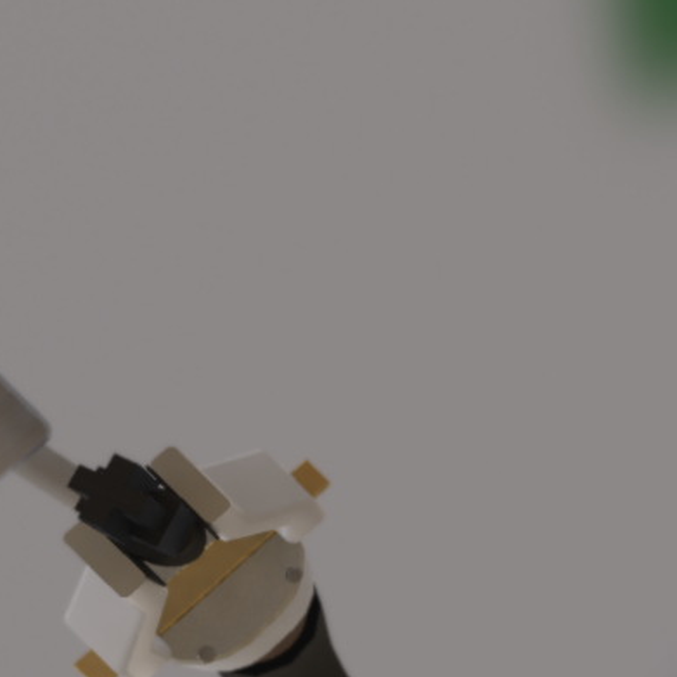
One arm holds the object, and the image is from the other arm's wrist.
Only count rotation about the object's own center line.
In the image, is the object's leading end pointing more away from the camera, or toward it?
toward
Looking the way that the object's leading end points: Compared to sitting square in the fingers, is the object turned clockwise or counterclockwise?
clockwise
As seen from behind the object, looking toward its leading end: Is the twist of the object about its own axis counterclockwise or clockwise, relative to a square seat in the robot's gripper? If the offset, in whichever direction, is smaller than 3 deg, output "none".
clockwise
